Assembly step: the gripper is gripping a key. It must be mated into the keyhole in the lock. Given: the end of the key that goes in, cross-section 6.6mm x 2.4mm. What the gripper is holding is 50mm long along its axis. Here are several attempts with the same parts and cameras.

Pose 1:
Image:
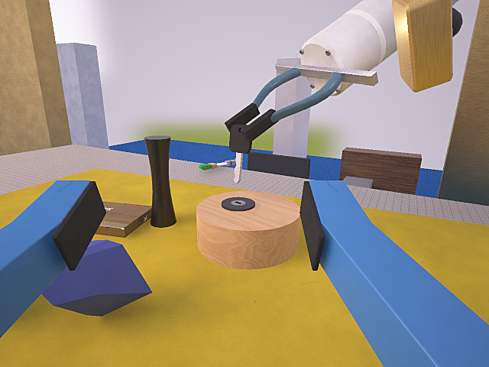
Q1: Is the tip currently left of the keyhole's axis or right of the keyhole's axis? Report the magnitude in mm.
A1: 1 mm left

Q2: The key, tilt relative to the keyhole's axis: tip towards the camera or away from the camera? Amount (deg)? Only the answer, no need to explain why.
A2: 10 degrees towards

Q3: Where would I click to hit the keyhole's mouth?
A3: (238, 202)

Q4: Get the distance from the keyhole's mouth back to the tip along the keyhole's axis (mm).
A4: 17

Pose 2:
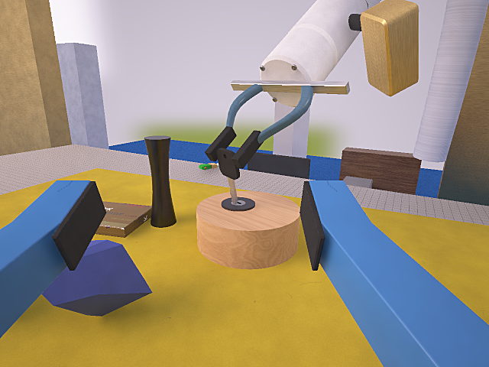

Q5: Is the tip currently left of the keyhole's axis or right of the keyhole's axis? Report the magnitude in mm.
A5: 3 mm left

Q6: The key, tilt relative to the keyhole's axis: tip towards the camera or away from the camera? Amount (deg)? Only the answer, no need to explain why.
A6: 10 degrees away

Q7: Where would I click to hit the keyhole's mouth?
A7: (238, 202)

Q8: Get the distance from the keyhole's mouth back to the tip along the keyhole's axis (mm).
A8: 0

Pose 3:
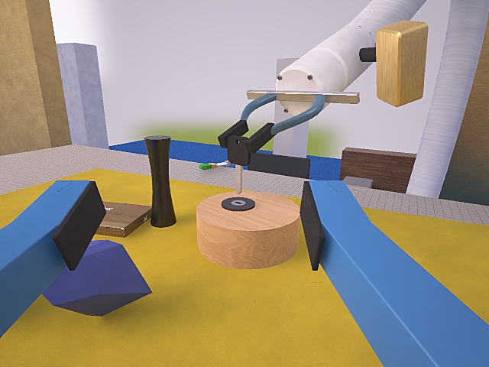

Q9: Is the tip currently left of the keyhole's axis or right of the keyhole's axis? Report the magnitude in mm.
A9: 0 mm

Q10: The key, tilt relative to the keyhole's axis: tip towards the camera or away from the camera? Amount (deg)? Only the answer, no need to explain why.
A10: 0 degrees

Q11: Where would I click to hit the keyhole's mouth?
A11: (238, 202)

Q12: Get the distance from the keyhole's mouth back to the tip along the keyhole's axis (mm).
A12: 8

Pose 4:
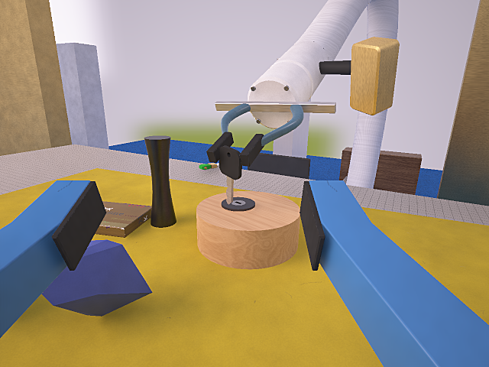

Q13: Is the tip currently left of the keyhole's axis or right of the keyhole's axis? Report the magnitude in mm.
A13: 8 mm left

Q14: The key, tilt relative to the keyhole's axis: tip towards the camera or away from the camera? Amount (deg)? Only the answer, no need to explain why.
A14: 11 degrees away

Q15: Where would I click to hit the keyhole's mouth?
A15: (238, 202)

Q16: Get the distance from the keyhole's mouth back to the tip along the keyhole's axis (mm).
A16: 2

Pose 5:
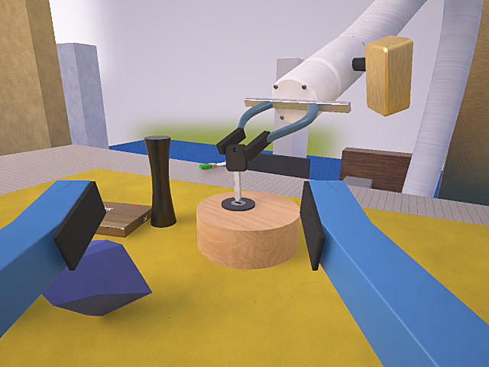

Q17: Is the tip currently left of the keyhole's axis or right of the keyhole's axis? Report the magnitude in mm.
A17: 0 mm

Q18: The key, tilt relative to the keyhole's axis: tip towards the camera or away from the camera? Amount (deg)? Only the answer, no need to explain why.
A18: 14 degrees towards

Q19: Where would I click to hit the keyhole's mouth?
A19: (238, 202)

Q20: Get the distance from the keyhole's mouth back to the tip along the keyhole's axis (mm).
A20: 1

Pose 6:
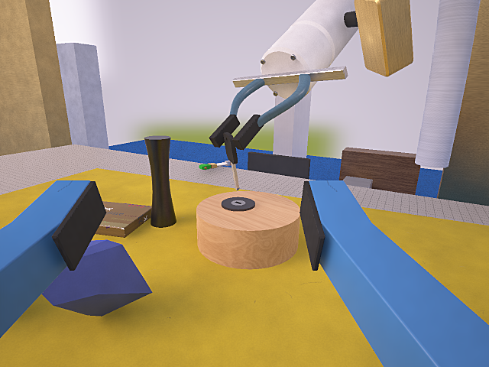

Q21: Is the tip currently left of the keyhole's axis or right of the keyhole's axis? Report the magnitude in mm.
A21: 1 mm left

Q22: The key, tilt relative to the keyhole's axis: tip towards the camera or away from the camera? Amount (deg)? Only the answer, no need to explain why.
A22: 5 degrees away

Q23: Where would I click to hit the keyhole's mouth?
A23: (238, 202)

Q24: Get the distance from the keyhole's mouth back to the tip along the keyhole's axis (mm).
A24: 12

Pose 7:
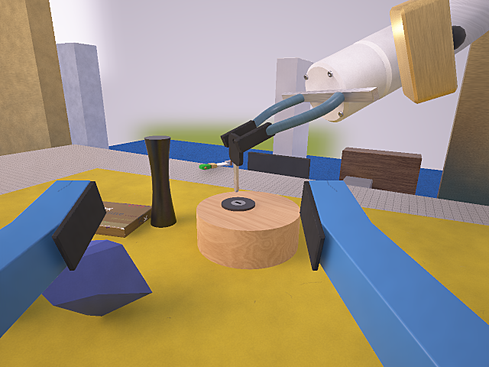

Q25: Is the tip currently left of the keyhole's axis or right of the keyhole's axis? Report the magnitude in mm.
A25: 2 mm left

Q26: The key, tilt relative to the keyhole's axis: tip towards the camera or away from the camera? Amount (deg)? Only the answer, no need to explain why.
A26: 6 degrees away

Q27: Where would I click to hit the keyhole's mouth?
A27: (238, 202)

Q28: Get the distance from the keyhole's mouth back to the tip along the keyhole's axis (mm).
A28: 10
